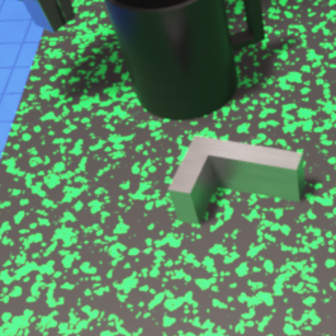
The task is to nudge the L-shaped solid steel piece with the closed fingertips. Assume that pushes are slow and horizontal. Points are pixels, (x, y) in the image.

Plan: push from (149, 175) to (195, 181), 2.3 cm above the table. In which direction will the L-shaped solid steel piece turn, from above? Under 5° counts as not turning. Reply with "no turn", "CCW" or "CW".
CCW
